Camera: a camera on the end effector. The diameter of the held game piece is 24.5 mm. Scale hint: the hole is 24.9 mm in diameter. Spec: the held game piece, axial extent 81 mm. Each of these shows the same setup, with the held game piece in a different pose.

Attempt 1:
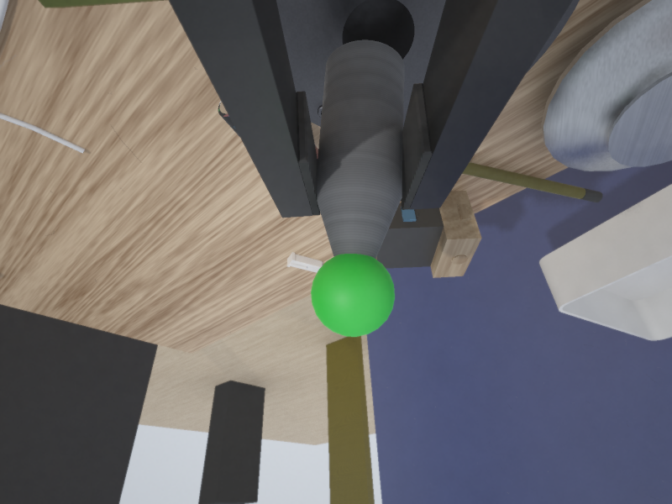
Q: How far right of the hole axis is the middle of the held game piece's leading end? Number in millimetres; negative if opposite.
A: -6.1
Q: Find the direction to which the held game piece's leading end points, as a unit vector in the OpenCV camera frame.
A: [0.06, -0.96, 0.26]

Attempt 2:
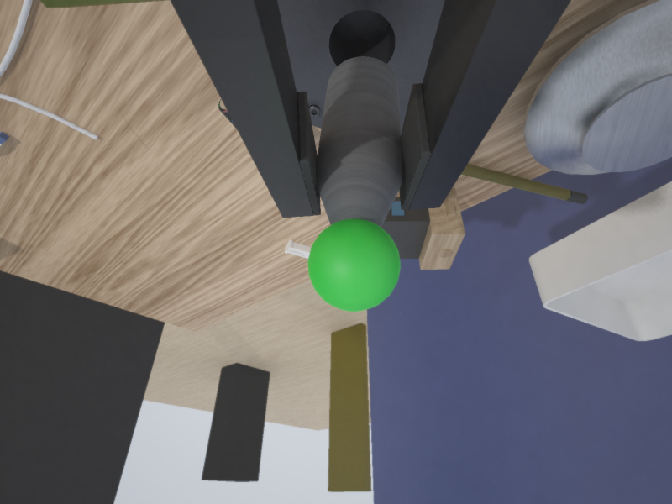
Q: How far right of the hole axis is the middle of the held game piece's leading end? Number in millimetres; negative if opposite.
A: -0.5
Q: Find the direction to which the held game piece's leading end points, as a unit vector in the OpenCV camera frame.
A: [0.07, -0.82, 0.56]

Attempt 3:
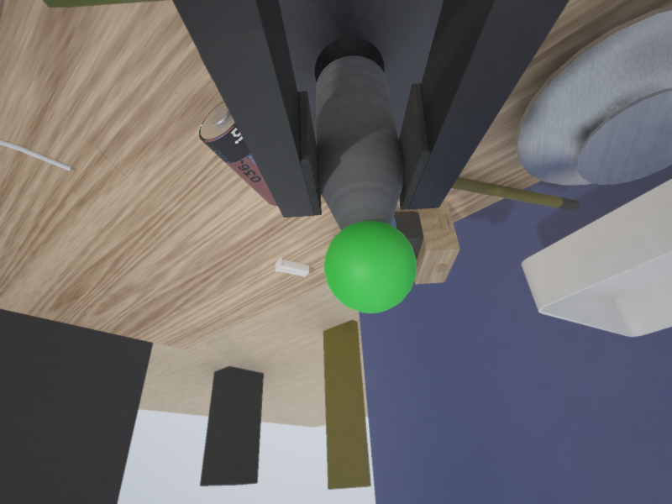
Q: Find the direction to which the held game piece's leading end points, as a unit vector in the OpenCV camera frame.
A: [-0.04, -0.83, 0.55]

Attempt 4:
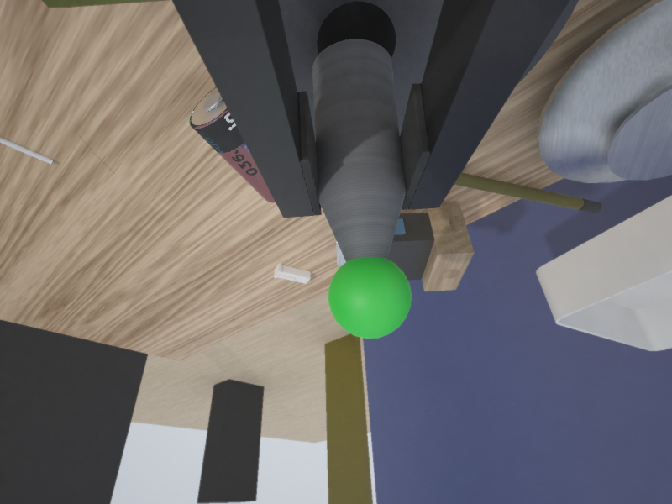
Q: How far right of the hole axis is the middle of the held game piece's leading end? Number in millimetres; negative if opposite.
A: -2.3
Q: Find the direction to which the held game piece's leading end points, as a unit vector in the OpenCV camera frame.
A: [-0.06, -0.97, 0.23]

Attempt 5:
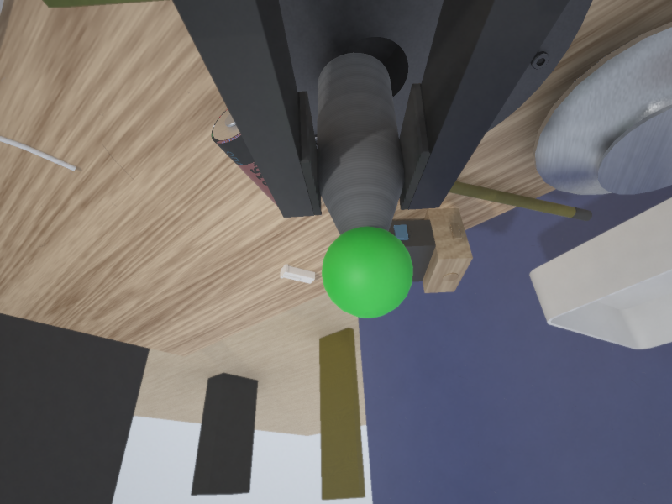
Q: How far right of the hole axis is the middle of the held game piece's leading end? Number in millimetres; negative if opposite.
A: -6.8
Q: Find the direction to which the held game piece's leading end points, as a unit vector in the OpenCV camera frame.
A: [-0.03, -0.86, 0.51]

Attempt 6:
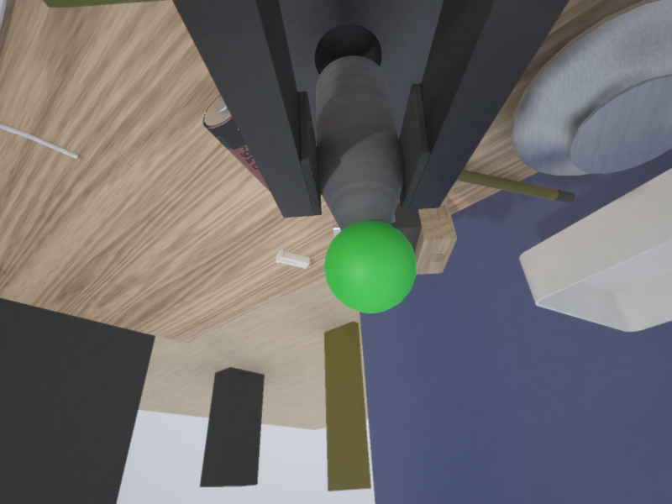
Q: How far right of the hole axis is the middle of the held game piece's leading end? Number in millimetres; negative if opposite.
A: 0.0
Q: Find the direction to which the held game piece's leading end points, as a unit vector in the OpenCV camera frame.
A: [-0.04, -0.83, 0.55]

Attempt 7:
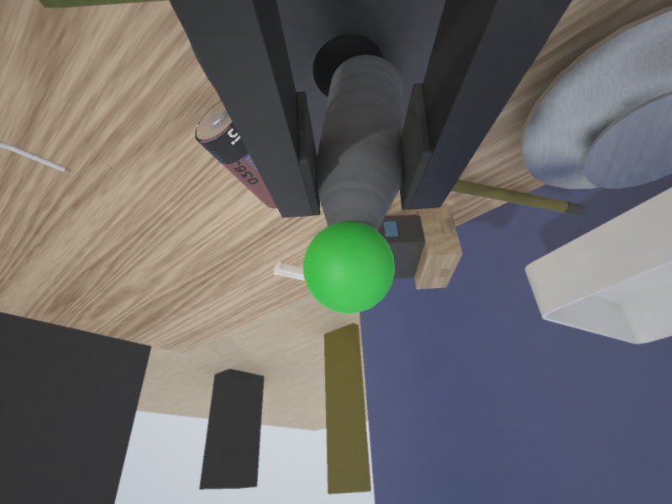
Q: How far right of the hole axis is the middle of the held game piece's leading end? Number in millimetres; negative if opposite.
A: 5.1
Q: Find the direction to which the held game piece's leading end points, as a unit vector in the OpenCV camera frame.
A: [0.10, -0.84, 0.54]

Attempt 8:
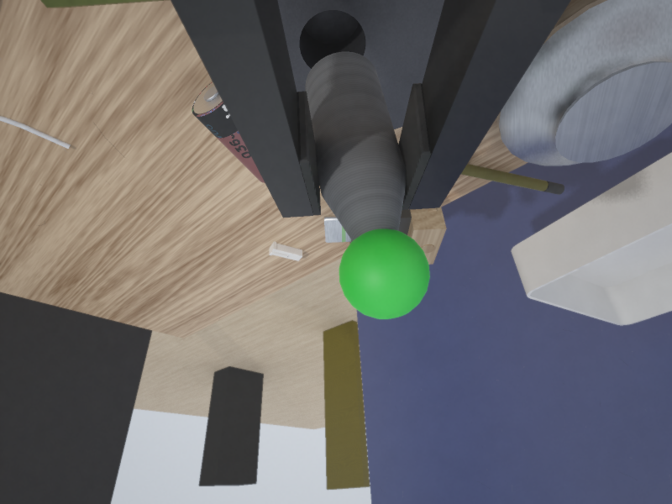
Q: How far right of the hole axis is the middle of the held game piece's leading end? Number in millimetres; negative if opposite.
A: 2.1
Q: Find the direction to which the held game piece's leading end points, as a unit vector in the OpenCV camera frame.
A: [-0.14, -0.86, 0.48]
